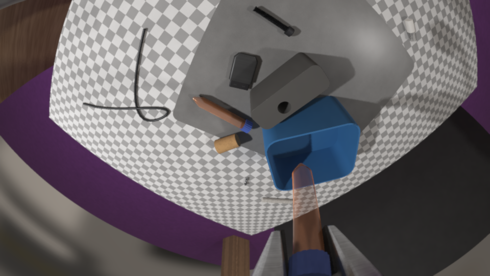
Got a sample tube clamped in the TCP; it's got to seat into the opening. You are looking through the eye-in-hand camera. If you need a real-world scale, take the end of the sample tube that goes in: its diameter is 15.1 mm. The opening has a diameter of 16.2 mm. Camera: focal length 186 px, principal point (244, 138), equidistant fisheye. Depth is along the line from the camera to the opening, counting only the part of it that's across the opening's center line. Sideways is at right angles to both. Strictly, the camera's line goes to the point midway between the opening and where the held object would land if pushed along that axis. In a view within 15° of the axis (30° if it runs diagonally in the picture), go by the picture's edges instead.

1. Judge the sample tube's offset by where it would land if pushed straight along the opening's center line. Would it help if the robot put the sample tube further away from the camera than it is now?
No
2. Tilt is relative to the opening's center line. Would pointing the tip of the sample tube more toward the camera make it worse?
No
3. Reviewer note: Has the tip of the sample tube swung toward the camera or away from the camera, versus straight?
The tip has swung 19° away from the camera.
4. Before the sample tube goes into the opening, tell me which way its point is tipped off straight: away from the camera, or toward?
Away
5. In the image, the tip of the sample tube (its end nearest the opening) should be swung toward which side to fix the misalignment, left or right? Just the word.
left
